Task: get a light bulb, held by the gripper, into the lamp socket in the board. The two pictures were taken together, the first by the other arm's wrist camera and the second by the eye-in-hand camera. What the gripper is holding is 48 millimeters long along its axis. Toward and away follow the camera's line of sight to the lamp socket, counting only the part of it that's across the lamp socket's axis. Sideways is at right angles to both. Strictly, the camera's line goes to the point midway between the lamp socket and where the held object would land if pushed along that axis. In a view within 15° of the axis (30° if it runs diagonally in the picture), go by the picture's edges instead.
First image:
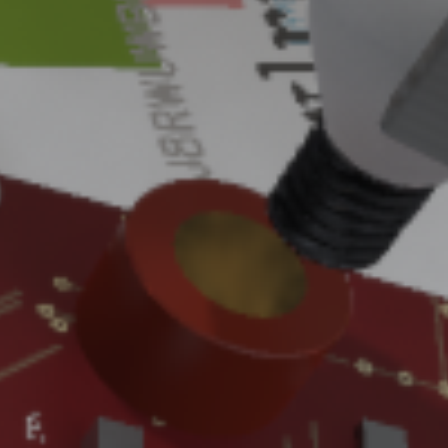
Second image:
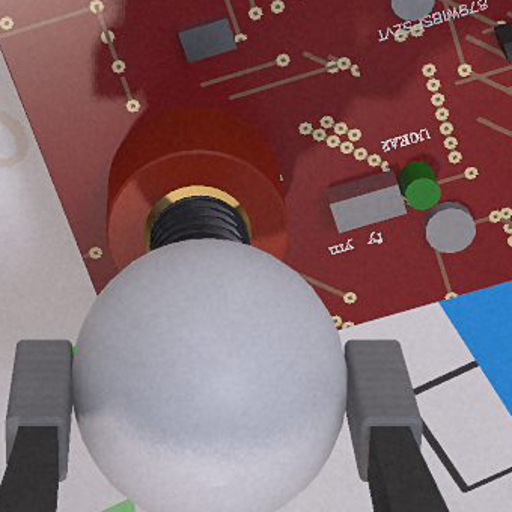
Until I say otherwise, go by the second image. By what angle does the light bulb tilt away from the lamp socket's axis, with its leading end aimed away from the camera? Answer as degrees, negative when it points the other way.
0
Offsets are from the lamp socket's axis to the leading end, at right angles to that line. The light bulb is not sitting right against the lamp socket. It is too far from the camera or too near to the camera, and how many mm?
Too near to the camera, by 5.1 mm.
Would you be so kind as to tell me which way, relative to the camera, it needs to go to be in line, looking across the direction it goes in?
Away from the camera
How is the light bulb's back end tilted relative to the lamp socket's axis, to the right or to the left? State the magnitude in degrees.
0°
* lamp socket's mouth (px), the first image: (240, 263)
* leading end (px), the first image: (324, 226)
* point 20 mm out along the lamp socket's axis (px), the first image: (324, 141)
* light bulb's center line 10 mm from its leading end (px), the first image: (369, 163)
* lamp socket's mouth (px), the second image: (197, 234)
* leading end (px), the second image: (199, 237)
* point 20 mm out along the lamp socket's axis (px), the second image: (202, 310)
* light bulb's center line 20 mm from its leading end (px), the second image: (204, 319)
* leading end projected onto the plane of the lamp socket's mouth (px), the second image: (196, 202)
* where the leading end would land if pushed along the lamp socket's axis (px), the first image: (282, 284)
